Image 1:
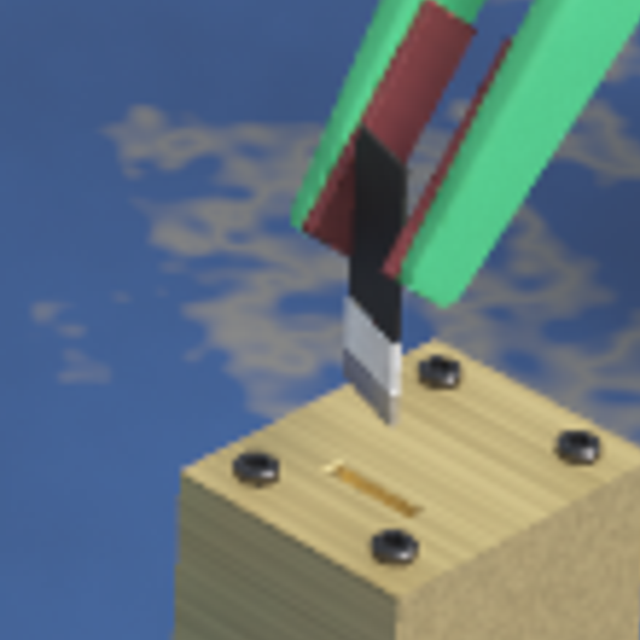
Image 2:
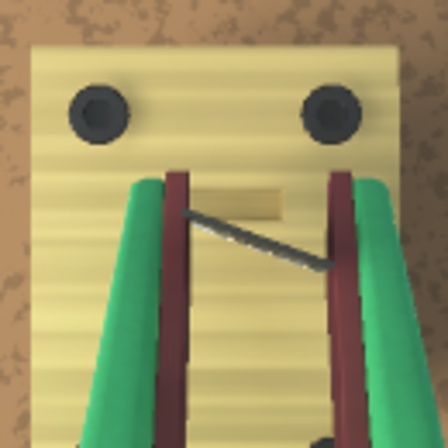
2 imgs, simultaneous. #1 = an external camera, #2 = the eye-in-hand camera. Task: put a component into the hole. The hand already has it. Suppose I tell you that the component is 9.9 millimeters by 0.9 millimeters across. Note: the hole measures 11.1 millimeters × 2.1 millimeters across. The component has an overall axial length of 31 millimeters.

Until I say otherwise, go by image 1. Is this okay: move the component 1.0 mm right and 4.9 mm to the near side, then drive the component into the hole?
Not yet. Roll the component 20 deg counterclockwise, as seen from its back end. Then make that move, and slide it straight in.

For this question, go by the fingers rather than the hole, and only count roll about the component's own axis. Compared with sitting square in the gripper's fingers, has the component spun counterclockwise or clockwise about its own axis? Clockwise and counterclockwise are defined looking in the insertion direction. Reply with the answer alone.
Clockwise

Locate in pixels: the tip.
[369, 401]

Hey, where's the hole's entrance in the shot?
[374, 488]

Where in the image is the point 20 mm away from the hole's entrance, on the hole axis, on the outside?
[384, 321]

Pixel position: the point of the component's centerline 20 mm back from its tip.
[378, 236]

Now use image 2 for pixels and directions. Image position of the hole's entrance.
[212, 205]

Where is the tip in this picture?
[260, 245]

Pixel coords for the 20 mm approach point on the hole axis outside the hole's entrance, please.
[207, 203]

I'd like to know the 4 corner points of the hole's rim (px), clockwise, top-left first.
[143, 192], [280, 192], [281, 217], [143, 217]

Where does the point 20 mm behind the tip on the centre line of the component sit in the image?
[258, 241]

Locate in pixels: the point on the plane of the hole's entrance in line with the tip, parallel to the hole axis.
[259, 243]

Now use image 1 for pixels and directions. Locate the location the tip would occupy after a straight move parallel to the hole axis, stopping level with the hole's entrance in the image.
[366, 462]

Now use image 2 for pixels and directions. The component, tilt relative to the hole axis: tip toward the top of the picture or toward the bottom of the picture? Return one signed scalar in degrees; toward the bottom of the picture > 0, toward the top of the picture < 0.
2

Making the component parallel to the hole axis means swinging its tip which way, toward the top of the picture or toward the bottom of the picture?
Up
